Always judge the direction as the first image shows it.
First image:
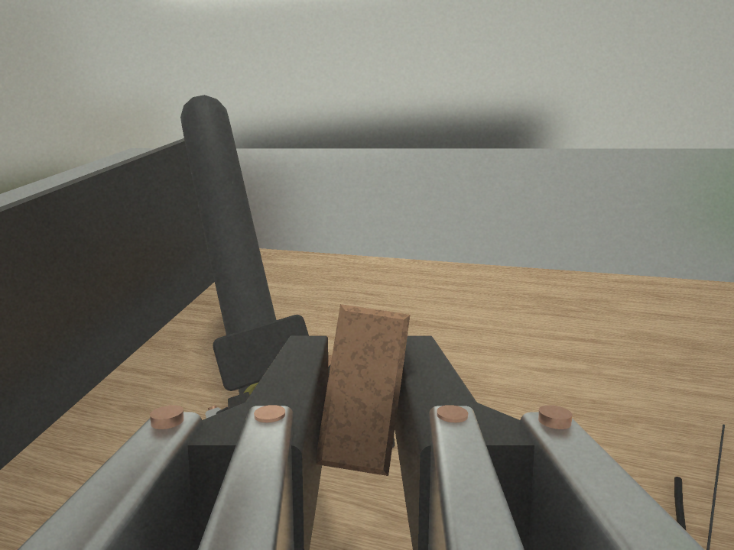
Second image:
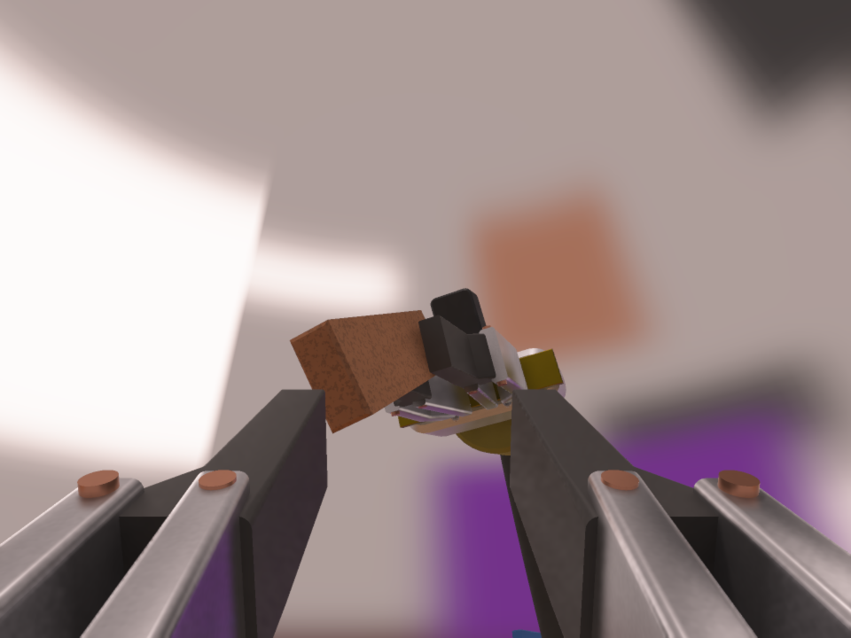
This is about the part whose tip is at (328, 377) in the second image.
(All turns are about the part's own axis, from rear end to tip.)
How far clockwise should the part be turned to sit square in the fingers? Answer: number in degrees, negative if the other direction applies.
-8.7
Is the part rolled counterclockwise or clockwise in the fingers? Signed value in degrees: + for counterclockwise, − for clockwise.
-8.7
